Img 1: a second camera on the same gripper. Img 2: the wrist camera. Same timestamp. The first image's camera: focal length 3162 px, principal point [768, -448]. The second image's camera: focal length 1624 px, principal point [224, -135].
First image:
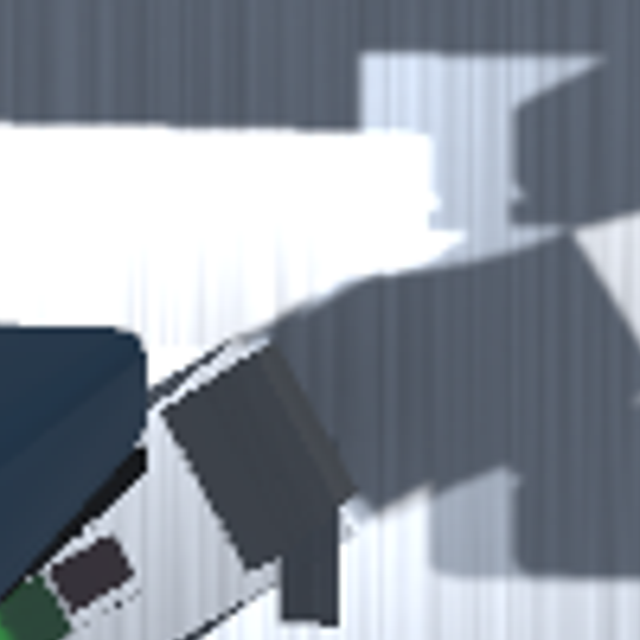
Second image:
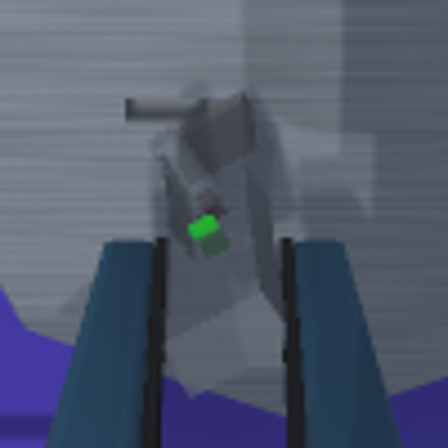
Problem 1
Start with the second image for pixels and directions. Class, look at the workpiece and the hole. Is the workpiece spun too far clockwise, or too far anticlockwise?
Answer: anticlockwise

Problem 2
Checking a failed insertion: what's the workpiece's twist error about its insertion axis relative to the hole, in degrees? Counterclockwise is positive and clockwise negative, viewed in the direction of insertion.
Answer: 31°

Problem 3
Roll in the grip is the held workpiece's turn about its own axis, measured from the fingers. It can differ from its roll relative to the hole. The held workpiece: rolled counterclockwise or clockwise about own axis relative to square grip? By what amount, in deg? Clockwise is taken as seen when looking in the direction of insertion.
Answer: 31° counterclockwise

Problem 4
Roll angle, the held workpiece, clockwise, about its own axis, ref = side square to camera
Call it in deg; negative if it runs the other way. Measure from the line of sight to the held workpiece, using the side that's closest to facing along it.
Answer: -29

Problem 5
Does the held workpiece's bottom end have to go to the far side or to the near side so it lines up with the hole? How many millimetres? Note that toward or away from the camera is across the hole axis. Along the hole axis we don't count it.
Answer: 0.4 mm to the far side

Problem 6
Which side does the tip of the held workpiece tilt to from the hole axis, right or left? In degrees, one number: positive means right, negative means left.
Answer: -1

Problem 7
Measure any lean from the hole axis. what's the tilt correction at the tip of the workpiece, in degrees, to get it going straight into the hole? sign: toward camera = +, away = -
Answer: +4°

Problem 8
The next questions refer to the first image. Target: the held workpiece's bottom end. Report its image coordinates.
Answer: [298, 426]

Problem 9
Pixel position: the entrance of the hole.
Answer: [309, 531]

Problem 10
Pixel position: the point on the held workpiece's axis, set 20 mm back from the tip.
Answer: [145, 537]

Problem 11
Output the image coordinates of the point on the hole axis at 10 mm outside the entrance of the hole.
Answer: [251, 595]

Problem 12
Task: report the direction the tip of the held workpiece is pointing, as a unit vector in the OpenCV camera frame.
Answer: [0.19, 0.02, 0.98]

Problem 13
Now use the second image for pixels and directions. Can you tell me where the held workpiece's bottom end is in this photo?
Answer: [215, 115]

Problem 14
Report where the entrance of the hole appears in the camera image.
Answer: [166, 111]

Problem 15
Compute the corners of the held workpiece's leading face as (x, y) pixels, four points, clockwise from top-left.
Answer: [179, 125], [240, 90], [251, 106], [190, 140]

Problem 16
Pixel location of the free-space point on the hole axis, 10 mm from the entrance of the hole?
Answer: [163, 156]

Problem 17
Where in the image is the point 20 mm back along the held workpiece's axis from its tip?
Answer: [219, 203]

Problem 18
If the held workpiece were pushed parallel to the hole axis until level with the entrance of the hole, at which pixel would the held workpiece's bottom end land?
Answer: [215, 109]

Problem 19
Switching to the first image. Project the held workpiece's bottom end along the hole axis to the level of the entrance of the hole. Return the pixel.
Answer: [305, 419]
